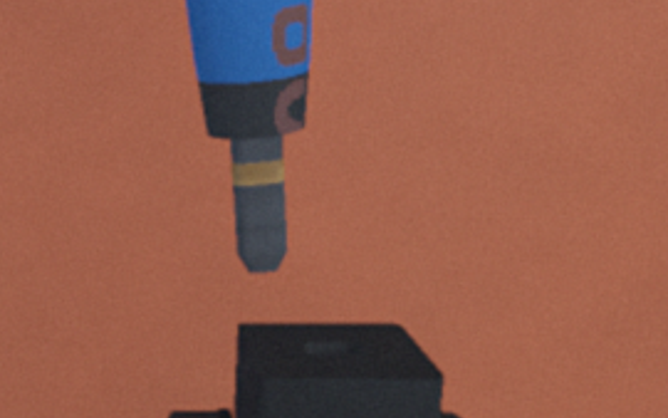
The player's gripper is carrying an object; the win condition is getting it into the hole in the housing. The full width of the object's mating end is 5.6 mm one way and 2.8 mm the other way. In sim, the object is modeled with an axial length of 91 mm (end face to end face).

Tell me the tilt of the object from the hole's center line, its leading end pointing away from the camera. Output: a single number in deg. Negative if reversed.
6
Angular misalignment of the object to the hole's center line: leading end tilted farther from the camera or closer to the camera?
Farther
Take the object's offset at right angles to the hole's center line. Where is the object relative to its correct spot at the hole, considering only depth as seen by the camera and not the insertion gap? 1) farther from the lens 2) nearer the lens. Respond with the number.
1
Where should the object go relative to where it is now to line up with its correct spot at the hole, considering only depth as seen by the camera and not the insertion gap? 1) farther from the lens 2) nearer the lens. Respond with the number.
2
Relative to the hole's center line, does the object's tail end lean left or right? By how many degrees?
Left, 5°
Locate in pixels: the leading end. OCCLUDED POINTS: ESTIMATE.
[263, 270]
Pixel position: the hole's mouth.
[334, 348]
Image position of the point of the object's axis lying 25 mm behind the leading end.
[251, 46]
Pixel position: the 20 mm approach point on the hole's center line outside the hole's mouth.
[347, 157]
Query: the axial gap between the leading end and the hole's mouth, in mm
5.3 mm
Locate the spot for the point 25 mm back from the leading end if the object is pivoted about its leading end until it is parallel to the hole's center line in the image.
[274, 42]
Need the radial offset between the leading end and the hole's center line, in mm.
11.6 mm
